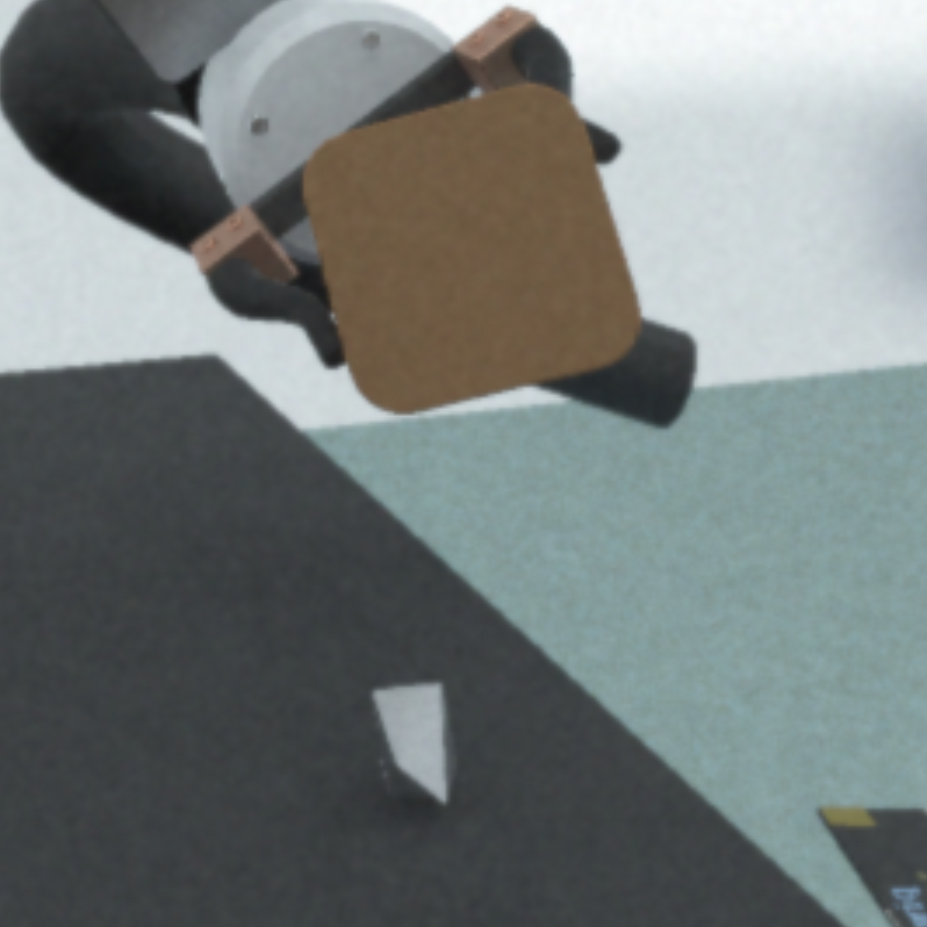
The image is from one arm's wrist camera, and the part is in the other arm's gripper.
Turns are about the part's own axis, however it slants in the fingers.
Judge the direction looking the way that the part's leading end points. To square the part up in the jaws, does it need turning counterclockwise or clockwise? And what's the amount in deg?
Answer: Clockwise, 23 degrees
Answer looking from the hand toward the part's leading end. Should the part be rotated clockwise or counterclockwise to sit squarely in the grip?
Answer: Clockwise
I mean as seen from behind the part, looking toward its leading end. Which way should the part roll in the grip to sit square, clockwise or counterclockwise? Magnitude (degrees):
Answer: Clockwise, 23 degrees
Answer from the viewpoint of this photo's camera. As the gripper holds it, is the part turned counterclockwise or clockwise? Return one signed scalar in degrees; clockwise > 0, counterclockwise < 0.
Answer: 23
